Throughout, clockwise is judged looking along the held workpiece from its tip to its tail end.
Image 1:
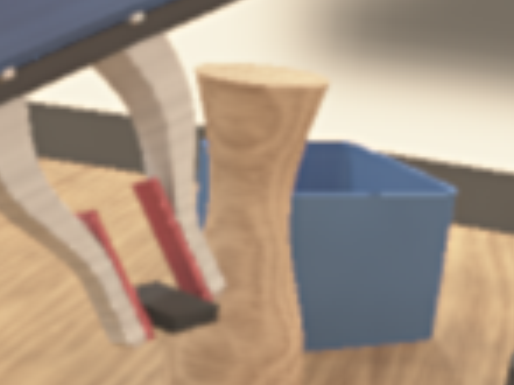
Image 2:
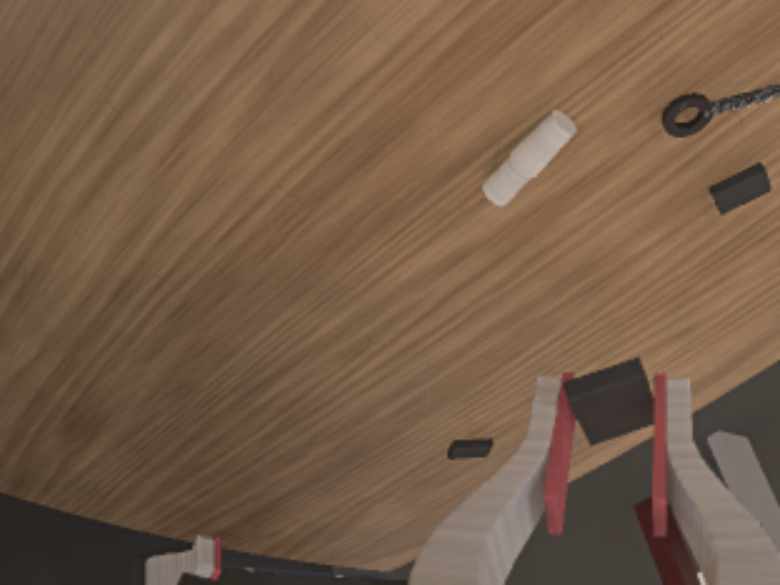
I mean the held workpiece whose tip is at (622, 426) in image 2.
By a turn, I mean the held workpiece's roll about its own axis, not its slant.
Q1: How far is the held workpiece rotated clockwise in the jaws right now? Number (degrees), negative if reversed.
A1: 19
